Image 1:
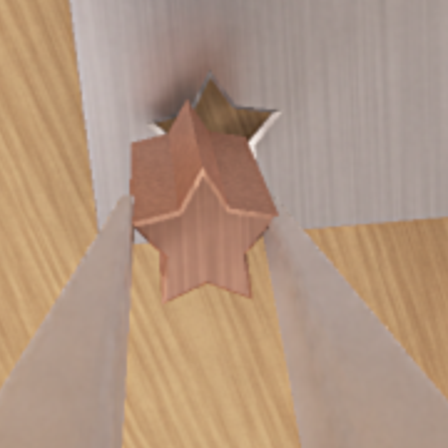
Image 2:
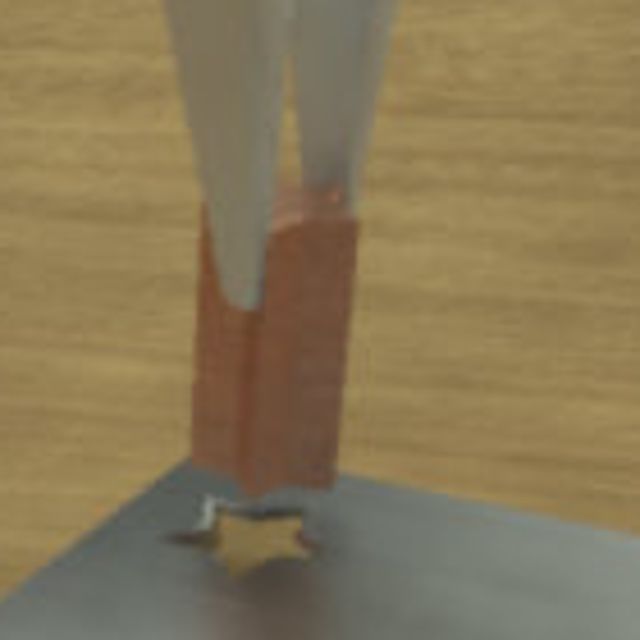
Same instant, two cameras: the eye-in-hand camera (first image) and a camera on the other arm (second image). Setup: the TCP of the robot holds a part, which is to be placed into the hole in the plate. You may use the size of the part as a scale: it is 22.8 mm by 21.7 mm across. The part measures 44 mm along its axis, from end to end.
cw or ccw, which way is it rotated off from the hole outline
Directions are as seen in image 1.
cw
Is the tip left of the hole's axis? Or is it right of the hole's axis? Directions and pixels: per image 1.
Left
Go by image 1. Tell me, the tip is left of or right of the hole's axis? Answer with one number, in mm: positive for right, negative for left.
-5.7
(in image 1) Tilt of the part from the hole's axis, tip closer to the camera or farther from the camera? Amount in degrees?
5° farther
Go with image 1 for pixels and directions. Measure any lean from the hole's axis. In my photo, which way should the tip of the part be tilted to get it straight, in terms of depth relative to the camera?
Toward the camera
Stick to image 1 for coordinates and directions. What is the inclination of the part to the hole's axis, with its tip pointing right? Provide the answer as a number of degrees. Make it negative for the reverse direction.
-2
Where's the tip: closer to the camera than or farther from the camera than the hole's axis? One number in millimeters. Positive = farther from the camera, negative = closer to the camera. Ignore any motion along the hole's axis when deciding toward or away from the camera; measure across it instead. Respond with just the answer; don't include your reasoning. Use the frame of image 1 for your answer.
0.0
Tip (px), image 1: [189, 157]
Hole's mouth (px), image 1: [215, 138]
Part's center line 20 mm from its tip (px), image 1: [195, 190]
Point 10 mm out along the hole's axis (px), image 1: [218, 156]
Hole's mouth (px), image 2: [249, 533]
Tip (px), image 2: [265, 468]
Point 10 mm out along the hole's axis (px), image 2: [249, 474]
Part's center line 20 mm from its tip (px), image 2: [274, 352]
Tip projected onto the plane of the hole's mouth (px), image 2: [266, 518]
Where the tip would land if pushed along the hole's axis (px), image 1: [188, 140]
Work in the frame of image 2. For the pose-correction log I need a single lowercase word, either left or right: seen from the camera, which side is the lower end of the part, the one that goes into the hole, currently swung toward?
left
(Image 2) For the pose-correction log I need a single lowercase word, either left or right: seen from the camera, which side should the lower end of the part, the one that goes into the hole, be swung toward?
right
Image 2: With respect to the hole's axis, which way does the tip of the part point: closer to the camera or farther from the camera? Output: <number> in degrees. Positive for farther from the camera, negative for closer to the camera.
4
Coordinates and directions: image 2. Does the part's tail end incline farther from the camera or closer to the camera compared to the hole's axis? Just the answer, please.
Closer
